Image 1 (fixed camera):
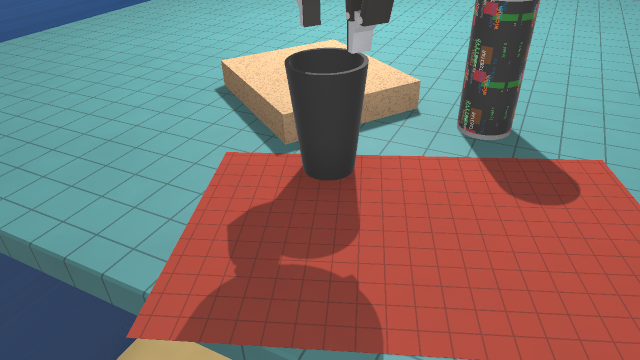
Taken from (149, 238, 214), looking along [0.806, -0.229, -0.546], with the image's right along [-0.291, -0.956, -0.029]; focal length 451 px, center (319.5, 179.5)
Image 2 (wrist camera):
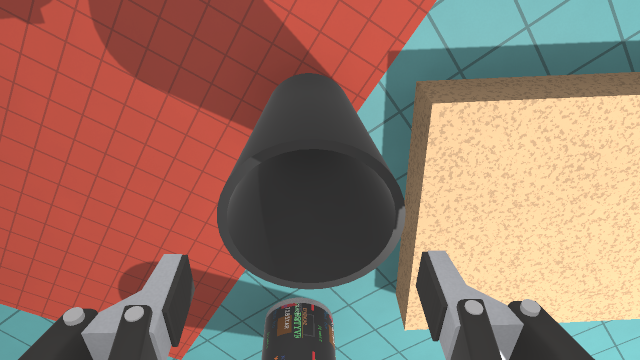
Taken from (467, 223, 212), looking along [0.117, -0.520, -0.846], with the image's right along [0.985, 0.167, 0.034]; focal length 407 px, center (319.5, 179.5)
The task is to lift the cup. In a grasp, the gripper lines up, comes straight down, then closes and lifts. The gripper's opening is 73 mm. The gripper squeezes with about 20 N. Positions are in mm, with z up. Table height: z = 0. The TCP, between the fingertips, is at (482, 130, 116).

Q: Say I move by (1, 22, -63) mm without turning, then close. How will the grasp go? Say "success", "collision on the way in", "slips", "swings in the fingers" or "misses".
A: success

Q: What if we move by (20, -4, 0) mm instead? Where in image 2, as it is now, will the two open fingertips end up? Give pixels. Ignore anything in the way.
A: (253, 286) and (471, 283)

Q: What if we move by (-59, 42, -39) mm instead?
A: (35, 76) and (258, 76)

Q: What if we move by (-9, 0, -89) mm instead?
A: (214, 142) and (359, 141)

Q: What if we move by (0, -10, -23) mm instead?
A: (206, 247) and (396, 245)

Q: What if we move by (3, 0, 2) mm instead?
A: (200, 276) and (428, 273)

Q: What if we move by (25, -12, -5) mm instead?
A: (268, 293) and (472, 290)
